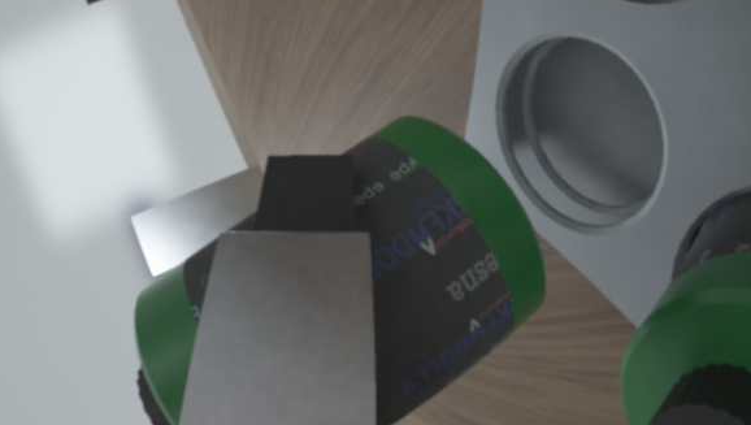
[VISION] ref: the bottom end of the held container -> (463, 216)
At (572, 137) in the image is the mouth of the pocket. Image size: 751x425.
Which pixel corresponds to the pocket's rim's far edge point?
(514, 172)

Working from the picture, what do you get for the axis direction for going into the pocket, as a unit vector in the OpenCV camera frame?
[0.88, -0.39, 0.27]

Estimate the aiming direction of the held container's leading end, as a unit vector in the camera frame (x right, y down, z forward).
[0.83, -0.56, 0.06]

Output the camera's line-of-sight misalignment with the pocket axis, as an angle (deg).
35°

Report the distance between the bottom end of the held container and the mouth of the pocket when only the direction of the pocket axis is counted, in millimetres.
52.5 mm

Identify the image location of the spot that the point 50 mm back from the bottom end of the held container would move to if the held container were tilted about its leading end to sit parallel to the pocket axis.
(292, 305)

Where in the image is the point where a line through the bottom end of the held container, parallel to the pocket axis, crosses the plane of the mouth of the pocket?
(567, 156)

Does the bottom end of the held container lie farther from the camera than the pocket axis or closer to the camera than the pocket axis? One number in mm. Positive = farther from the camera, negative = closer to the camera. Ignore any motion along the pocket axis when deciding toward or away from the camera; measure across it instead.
6.0

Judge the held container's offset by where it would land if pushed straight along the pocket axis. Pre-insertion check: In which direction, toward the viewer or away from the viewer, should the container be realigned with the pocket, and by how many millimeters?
Toward the viewer, 6.0 mm

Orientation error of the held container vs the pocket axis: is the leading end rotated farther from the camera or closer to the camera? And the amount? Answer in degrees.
closer, 13°

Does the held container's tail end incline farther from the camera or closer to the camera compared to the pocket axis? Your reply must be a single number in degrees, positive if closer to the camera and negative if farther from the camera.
-13

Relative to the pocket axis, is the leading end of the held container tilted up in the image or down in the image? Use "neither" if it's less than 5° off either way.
up

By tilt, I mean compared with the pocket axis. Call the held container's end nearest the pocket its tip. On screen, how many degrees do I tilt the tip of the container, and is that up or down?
8°, down
